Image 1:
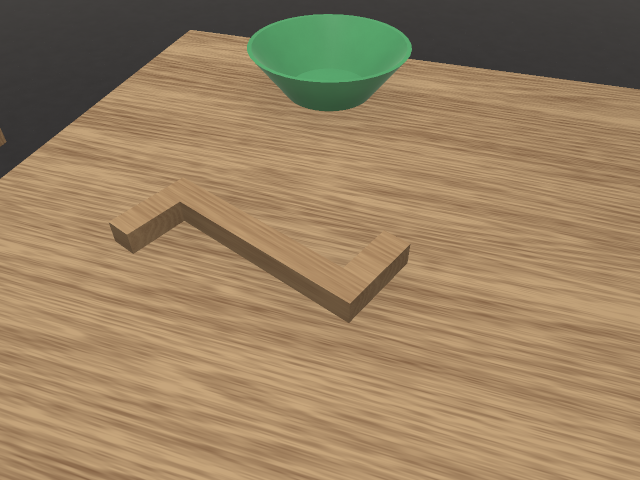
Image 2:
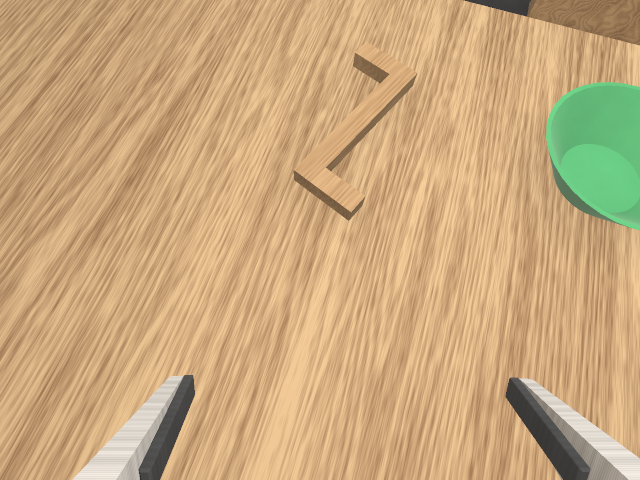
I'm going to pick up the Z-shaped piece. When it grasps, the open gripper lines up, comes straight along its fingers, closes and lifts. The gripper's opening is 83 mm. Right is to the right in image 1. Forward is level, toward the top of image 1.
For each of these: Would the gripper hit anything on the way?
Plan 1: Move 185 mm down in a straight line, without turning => Yes.
